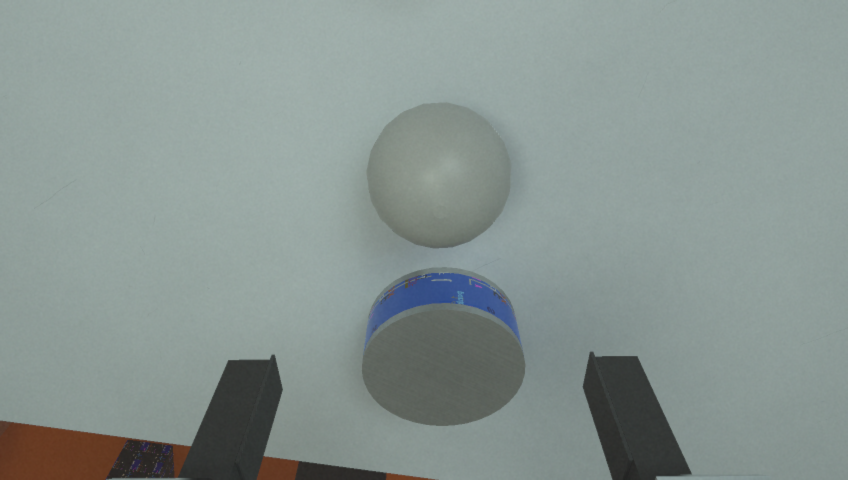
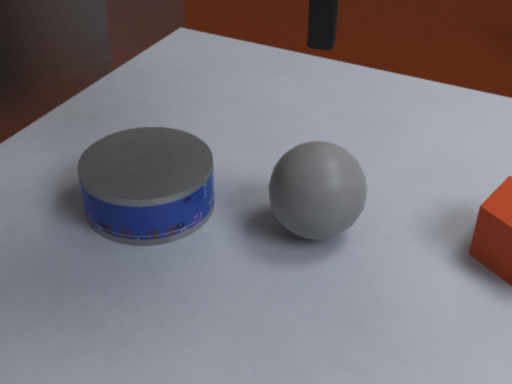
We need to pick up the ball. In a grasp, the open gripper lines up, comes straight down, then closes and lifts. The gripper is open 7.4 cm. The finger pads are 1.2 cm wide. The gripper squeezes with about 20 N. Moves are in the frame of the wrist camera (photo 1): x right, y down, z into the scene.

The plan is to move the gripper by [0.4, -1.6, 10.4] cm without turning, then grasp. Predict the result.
The fingers miss it, and close on air.

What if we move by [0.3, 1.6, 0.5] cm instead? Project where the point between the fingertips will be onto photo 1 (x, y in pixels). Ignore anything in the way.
[442, 427]

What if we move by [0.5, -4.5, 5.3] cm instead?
[443, 202]

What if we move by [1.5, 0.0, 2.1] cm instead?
[484, 352]

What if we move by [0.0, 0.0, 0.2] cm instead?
[431, 369]

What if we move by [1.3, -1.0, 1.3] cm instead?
[479, 320]
